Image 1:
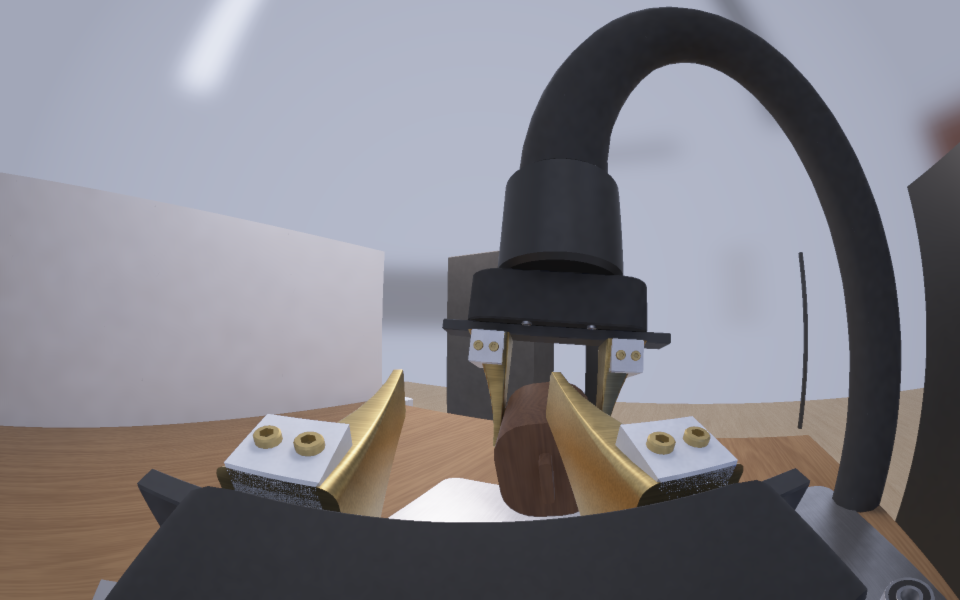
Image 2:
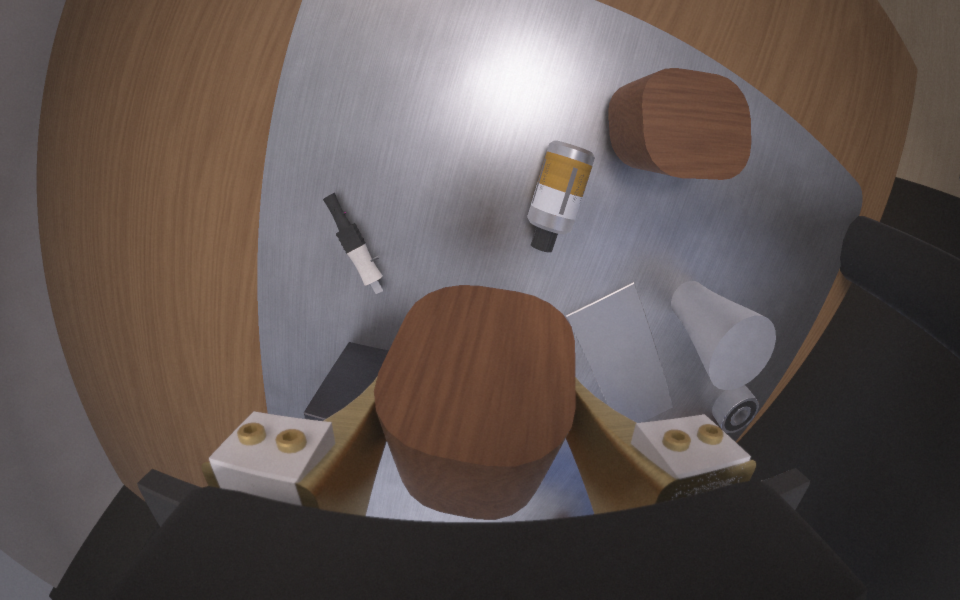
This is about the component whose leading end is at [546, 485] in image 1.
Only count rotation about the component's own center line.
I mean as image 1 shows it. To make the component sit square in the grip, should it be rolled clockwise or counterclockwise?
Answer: clockwise
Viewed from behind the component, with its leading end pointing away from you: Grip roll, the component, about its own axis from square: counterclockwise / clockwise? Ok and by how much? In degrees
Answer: clockwise, 11°
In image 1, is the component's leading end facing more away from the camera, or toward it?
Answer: toward
